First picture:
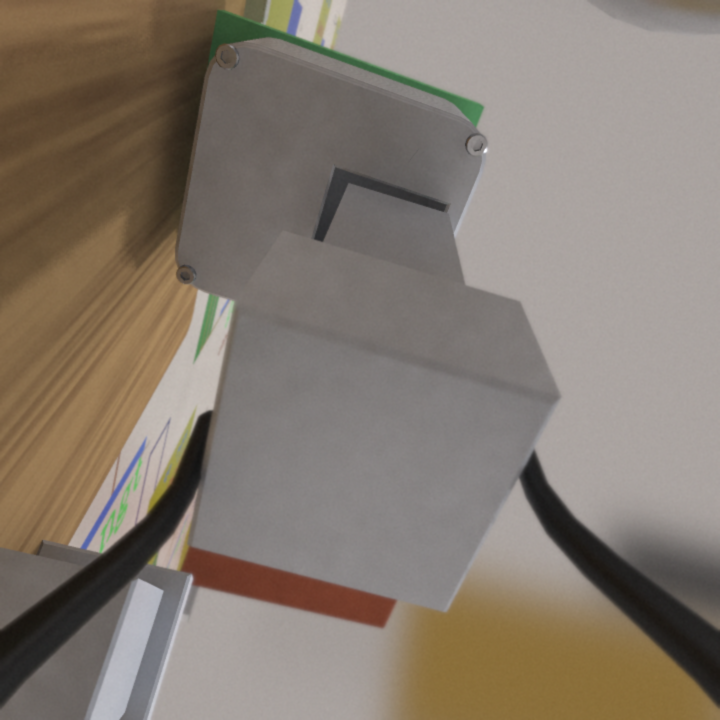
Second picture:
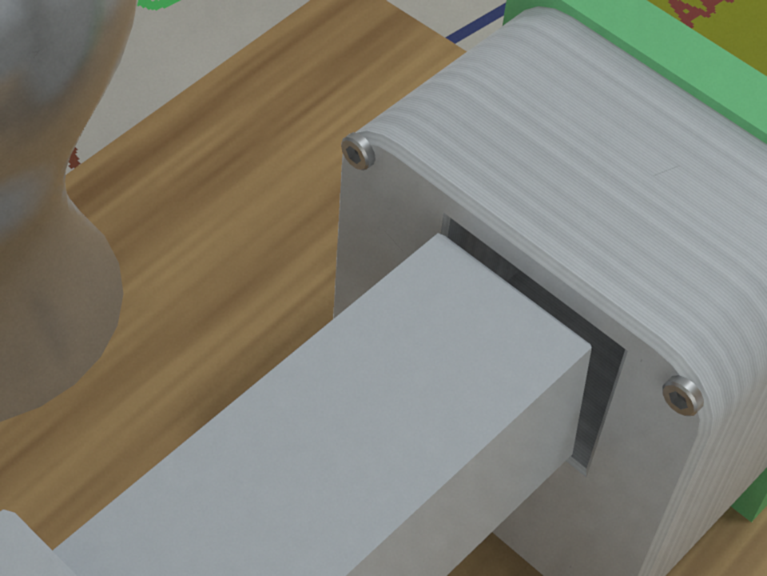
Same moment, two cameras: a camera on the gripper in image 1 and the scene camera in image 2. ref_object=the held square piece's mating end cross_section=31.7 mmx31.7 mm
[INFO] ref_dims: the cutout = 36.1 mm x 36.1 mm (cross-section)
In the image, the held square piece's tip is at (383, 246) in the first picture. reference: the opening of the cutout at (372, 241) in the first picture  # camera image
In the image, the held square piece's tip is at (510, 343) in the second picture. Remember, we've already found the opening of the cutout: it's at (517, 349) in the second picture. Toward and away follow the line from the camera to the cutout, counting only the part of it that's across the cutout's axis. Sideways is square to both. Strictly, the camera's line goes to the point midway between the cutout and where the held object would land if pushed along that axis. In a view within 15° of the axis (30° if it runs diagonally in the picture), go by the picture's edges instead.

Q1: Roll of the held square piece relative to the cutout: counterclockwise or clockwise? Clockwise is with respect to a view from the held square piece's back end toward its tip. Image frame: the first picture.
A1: Counterclockwise
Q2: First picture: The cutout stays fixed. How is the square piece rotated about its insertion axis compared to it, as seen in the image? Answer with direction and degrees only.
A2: counterclockwise 2.2 degrees
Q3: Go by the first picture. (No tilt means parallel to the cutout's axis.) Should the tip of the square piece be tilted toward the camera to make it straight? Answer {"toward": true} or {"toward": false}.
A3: {"toward": true}
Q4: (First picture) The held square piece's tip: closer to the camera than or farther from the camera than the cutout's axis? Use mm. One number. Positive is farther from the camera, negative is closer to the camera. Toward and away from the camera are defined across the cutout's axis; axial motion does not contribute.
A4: +1.0
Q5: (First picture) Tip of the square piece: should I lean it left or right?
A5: Left.
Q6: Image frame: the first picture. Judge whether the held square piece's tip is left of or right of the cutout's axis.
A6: Right
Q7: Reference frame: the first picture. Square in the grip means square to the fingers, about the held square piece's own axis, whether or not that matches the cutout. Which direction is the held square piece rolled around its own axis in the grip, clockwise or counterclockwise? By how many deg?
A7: Clockwise, 15.9°
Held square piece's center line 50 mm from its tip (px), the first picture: (376, 308)
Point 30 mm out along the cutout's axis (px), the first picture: (372, 276)
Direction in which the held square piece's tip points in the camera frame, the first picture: [0.07, -0.47, 0.88]
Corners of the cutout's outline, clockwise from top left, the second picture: (447, 218), (622, 350), (583, 471), (428, 347)
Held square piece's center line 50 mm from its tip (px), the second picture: (288, 541)
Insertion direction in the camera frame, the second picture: [0.69, -0.55, 0.47]
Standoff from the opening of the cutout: 2.2 mm
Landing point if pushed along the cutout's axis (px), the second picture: (518, 335)
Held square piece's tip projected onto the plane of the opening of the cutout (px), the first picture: (383, 244)
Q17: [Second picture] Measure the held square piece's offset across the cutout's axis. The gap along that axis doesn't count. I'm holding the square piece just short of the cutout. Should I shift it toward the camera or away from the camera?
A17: I should shift it away from the camera.
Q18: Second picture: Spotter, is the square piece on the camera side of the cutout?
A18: Yes
